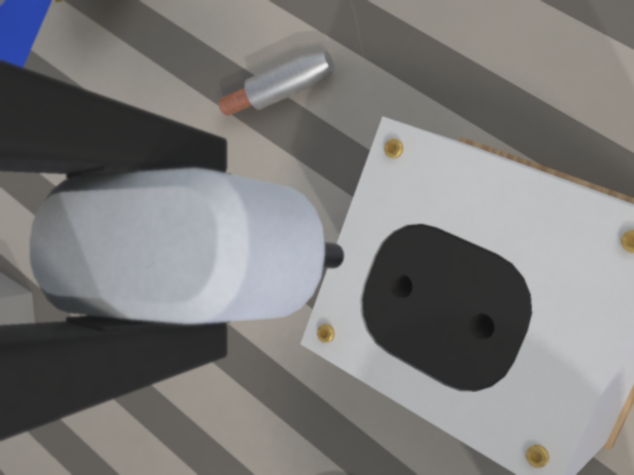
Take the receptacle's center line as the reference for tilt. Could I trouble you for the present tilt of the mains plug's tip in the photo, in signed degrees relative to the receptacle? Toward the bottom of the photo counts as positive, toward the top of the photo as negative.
+2°
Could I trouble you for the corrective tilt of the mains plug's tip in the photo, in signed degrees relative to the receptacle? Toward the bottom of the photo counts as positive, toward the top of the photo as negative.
-2°
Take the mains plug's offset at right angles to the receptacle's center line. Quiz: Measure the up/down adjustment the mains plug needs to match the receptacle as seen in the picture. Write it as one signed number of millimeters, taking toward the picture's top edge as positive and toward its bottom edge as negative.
-12 mm
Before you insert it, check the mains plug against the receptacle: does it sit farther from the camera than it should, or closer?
Farther
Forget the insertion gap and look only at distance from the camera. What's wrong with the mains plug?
Too far from the camera.
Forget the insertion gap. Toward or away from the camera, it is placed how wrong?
Too far away from the camera
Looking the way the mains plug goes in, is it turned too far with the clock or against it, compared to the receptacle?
Against it
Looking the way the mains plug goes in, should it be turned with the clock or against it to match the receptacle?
With it
